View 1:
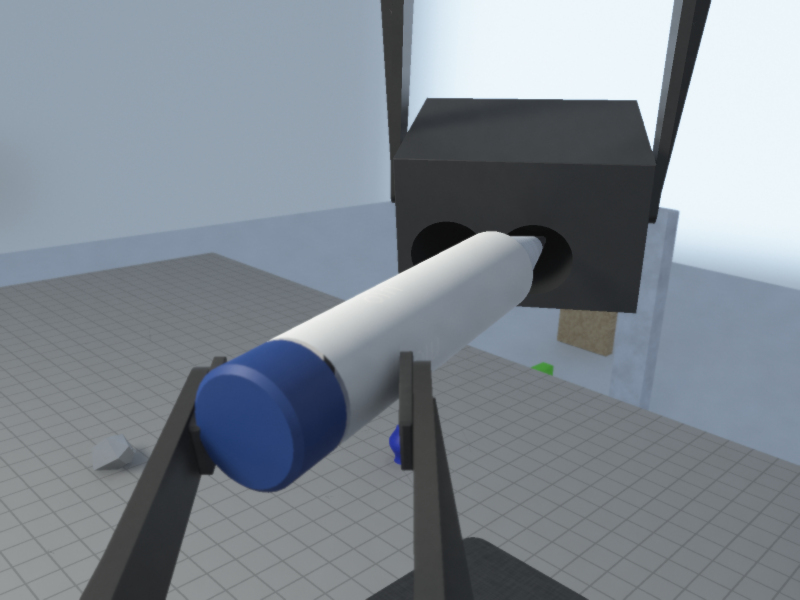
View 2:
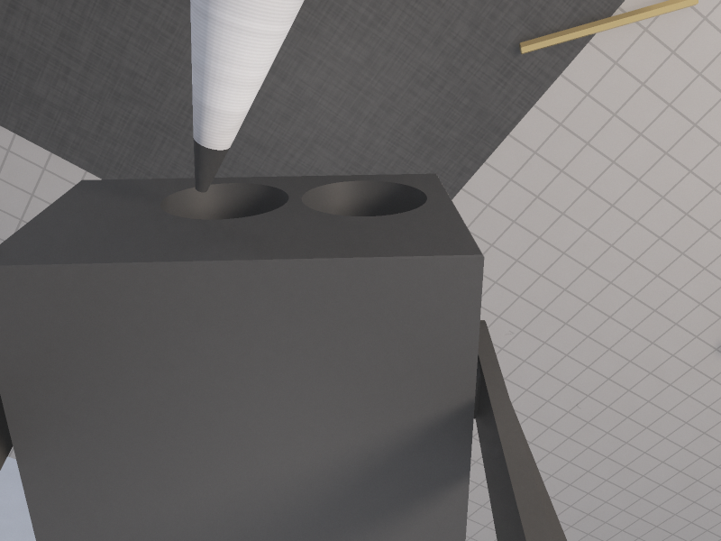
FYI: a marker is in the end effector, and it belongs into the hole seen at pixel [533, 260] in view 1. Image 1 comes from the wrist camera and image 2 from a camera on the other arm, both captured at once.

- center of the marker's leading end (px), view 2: (201, 189)
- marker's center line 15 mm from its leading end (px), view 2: (221, 99)
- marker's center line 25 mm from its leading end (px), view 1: (507, 262)
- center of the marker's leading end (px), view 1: (542, 239)
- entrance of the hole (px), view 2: (225, 199)
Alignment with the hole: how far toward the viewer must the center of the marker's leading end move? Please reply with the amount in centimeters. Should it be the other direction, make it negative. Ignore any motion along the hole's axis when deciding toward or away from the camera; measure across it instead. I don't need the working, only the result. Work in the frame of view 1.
-0.83
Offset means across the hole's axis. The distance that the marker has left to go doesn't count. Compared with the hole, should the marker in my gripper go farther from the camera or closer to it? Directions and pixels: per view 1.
It should go farther from the camera.
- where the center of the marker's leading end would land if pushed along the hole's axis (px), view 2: (203, 215)
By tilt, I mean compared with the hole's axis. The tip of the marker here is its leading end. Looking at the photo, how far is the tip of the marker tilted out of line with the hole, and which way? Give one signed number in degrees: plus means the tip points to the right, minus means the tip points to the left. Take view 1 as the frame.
18°
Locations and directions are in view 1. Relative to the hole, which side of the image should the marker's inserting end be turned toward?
Left
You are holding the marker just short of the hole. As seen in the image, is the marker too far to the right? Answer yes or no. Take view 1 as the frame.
Yes
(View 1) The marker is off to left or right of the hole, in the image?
Right
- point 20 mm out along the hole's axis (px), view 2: (215, 77)
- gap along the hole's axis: 0.42 cm
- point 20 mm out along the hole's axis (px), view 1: (530, 296)
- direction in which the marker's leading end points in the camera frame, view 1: [0.48, -0.28, 0.83]
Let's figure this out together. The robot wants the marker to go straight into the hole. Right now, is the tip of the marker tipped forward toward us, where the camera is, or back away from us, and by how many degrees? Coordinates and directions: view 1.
Back away from us, 12 degrees.
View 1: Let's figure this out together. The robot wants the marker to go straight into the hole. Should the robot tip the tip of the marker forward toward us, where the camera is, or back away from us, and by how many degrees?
Forward toward us, 12 degrees.
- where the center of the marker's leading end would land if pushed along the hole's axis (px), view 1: (543, 233)
